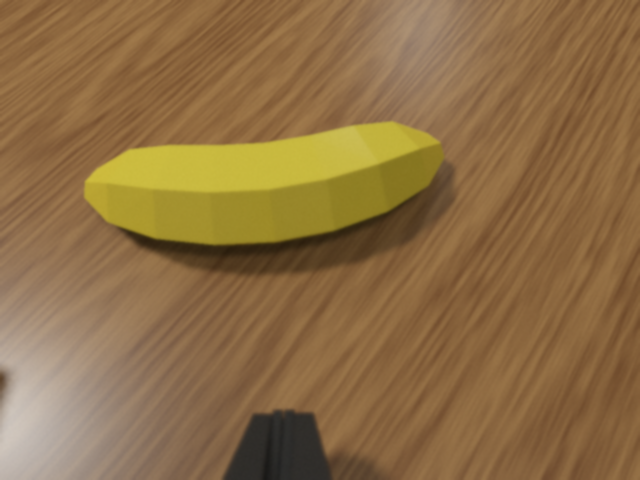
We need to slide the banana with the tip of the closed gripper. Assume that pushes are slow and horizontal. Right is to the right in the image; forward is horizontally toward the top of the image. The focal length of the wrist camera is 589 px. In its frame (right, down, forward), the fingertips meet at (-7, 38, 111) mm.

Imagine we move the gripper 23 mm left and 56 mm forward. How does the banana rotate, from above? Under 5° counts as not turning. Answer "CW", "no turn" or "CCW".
CW

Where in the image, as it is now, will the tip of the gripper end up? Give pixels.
(195, 199)

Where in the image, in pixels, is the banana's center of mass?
(269, 186)

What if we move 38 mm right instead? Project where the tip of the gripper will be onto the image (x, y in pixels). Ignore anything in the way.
(485, 443)
